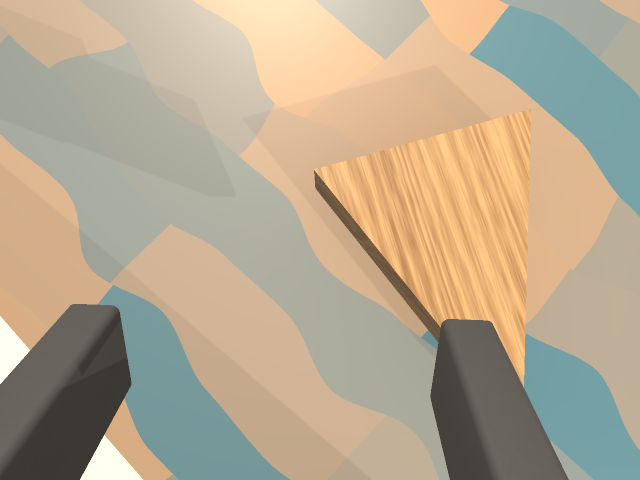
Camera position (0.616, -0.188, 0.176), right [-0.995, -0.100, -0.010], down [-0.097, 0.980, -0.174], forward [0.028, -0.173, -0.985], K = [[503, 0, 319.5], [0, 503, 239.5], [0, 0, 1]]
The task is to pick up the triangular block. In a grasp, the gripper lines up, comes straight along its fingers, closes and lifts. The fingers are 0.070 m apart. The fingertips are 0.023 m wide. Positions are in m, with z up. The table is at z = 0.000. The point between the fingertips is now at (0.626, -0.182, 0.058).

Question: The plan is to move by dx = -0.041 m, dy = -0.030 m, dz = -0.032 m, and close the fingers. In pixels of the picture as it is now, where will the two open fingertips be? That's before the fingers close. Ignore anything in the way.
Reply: (319, 253) and (554, 262)

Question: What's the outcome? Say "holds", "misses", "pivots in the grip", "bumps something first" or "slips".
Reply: slips

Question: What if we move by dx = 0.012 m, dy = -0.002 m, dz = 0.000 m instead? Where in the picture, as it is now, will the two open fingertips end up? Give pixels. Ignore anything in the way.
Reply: (77, 328) and (381, 340)
